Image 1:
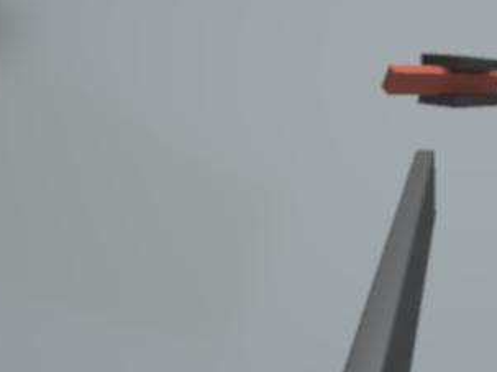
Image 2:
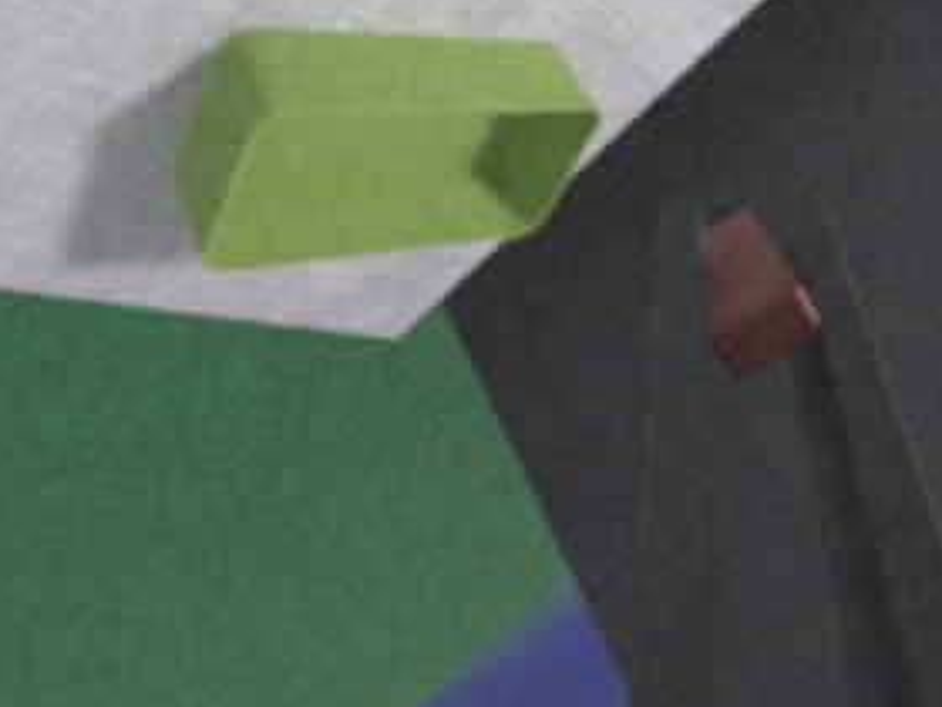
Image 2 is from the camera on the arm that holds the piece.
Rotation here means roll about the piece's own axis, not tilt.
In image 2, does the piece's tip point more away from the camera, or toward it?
away
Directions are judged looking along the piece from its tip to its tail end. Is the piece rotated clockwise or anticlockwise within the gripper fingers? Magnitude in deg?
clockwise, 30°
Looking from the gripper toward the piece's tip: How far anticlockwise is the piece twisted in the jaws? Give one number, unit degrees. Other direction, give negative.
30
